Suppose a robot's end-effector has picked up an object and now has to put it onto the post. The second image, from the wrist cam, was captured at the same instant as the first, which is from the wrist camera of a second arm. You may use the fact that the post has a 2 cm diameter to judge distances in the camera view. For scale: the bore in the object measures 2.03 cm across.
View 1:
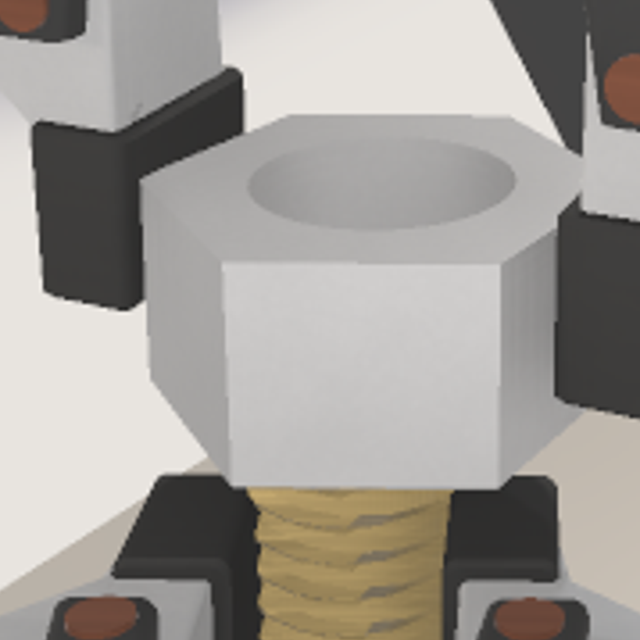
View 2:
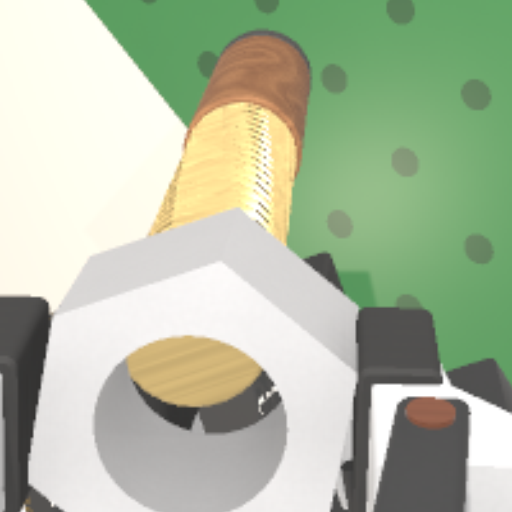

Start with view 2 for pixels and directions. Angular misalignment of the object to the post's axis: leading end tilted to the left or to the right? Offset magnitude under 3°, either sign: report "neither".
neither
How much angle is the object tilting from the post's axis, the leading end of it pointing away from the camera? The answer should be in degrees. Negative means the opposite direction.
+2
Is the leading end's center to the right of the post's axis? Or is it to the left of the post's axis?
right
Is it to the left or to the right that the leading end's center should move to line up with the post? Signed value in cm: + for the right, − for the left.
-0.3
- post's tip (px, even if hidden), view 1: (359, 410)
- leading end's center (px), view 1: (386, 383)
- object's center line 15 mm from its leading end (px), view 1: (383, 204)
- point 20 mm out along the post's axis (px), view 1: (355, 178)
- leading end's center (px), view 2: (211, 353)
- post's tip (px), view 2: (192, 335)
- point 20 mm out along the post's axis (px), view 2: (167, 426)
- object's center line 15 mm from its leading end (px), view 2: (193, 418)
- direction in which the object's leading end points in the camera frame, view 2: [0.02, -0.13, 0.99]
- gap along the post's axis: 0.3 cm
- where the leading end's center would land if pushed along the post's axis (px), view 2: (214, 340)
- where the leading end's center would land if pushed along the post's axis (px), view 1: (386, 419)
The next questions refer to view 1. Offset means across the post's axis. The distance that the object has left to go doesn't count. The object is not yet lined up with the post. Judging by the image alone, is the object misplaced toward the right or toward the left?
Toward the right
